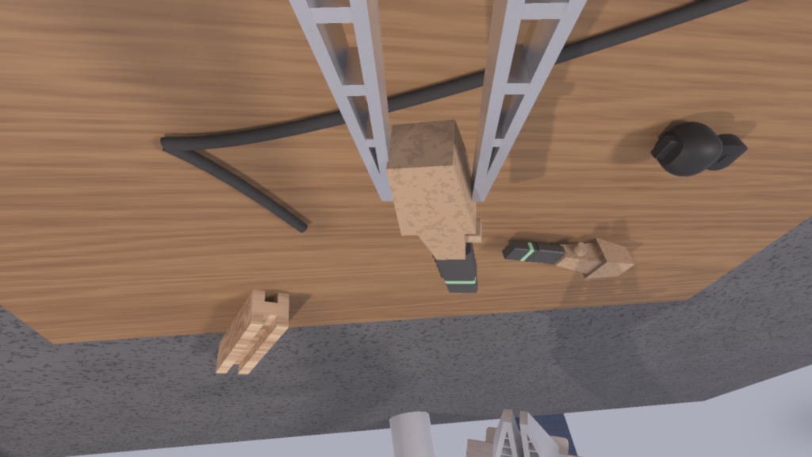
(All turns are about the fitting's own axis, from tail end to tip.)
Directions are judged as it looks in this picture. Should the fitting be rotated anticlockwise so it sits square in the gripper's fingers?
yes

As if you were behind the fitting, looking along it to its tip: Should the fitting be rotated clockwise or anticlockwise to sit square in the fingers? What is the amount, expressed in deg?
3° anticlockwise

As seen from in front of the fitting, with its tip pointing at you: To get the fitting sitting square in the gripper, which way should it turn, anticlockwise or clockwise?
clockwise
